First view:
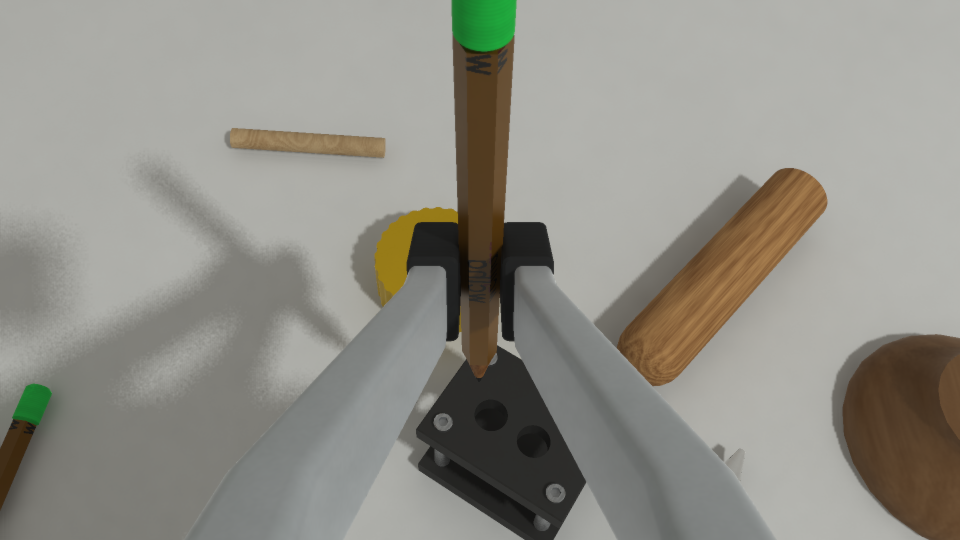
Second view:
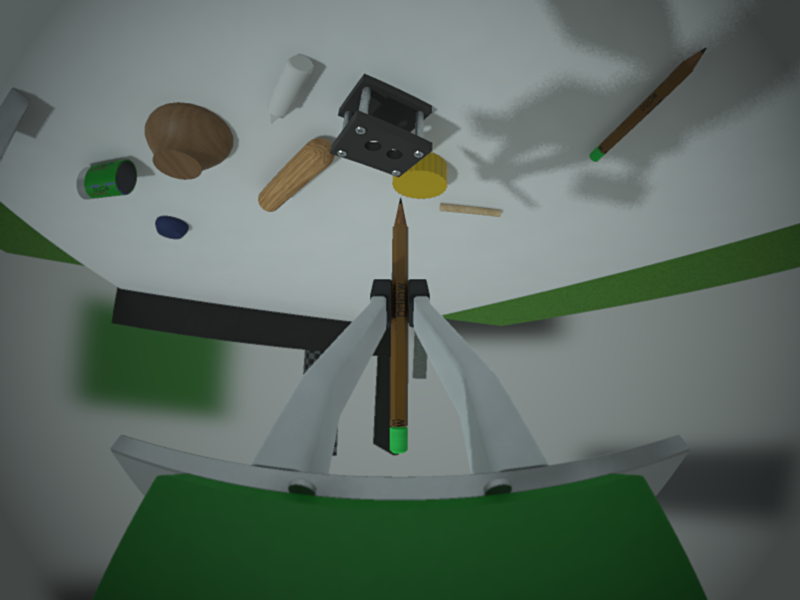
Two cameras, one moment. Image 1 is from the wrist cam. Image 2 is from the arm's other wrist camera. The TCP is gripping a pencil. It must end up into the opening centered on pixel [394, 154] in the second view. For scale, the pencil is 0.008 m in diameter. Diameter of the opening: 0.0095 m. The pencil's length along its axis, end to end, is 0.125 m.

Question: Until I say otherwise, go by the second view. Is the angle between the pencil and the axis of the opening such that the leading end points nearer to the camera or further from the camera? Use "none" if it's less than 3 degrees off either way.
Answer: none
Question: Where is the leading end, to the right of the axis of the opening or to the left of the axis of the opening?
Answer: right
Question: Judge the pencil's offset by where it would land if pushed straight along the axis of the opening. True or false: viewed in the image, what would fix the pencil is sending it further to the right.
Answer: False
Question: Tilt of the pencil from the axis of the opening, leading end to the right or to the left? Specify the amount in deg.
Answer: left, 2 degrees
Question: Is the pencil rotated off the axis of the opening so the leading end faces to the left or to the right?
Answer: left
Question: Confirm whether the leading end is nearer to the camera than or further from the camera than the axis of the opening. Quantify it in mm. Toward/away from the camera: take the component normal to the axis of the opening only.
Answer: nearer, 2.9 mm
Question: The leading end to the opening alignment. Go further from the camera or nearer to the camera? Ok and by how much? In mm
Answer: further, 2.9 mm
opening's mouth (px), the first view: (491, 415)
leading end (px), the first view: (478, 380)
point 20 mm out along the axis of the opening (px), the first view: (495, 387)
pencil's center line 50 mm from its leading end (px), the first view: (480, 279)
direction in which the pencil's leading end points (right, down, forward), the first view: [-0.01, 0.51, 0.86]
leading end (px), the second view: (400, 198)
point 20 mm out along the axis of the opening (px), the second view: (392, 183)
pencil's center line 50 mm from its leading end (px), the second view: (400, 291)
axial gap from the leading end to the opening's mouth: 30.7 mm
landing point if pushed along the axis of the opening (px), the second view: (403, 152)
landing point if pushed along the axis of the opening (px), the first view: (473, 423)
